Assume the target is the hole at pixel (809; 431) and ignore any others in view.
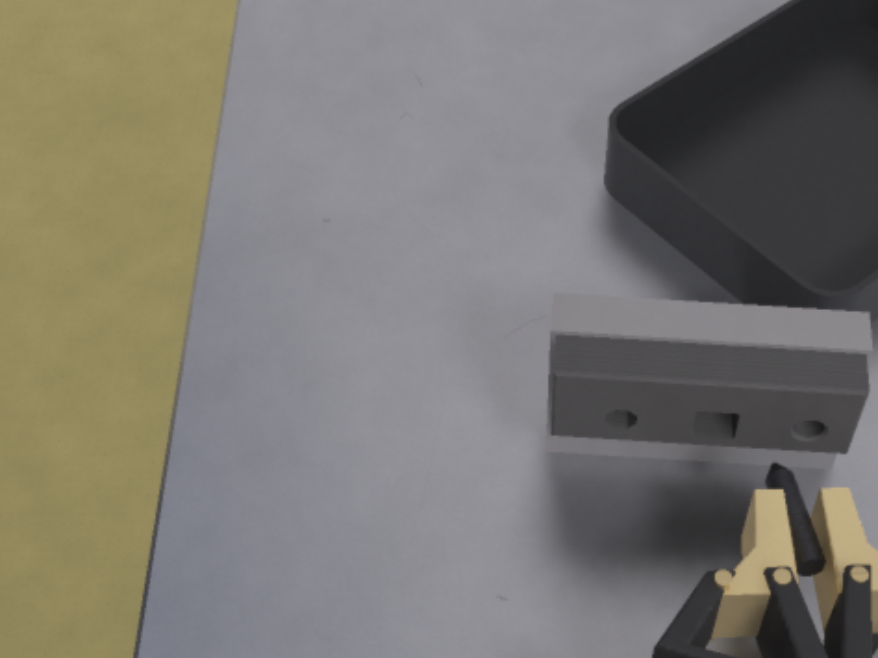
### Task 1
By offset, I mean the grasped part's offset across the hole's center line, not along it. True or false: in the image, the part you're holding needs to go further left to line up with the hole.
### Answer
False
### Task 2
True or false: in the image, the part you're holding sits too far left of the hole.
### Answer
True
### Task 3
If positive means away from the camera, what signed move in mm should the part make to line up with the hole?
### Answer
+2 mm
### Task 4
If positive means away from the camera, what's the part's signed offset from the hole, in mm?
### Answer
-2 mm
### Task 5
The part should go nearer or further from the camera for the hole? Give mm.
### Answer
Further, 2 mm.
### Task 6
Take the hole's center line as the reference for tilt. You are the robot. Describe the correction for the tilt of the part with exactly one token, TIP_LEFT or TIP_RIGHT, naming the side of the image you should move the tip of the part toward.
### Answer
TIP_RIGHT
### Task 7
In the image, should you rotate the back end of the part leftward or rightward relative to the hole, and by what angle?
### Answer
Leftward, 14.4°
